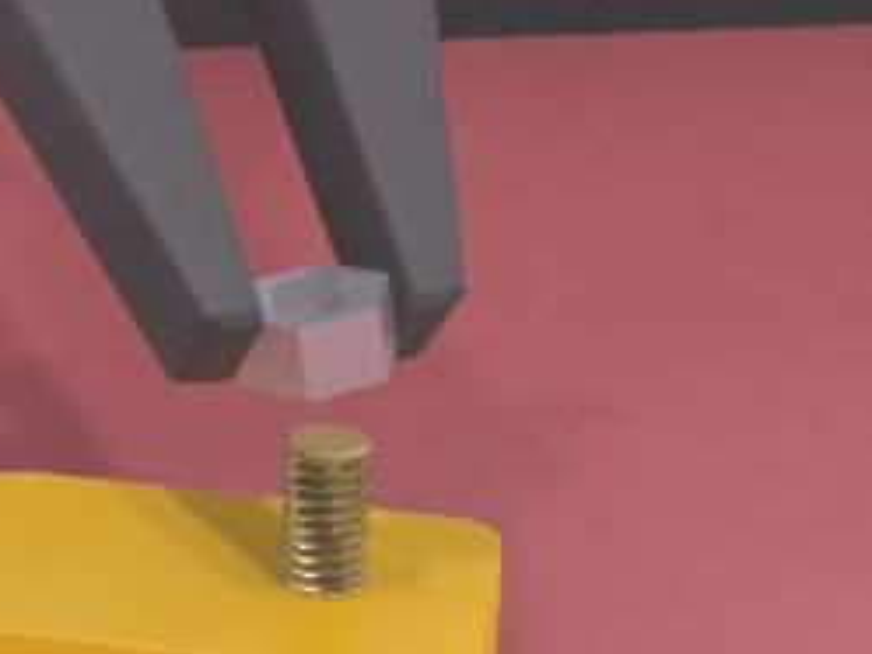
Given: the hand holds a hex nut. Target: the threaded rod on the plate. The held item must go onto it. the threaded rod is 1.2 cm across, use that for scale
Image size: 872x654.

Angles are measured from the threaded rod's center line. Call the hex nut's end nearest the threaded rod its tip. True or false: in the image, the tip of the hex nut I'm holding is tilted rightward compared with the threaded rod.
True
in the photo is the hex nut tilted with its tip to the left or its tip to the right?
right
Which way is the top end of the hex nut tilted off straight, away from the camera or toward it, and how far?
Toward the camera, 5 degrees
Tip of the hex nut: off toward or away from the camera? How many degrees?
Away, 5°
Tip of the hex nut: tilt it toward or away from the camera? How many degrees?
Toward, 5°
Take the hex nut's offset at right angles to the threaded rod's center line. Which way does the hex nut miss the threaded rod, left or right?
left
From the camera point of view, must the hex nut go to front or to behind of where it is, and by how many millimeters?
To behind, 4.5 mm
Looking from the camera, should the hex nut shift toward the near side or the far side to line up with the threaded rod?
Far side
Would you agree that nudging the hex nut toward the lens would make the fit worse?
Yes
